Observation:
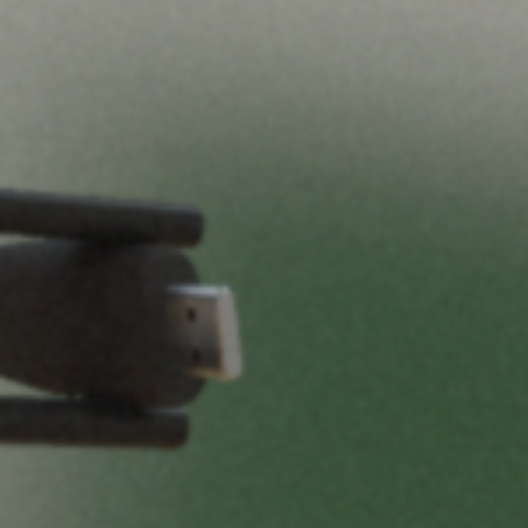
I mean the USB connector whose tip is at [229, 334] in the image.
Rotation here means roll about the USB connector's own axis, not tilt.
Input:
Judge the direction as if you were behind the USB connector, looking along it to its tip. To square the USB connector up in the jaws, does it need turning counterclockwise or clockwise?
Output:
Counterclockwise
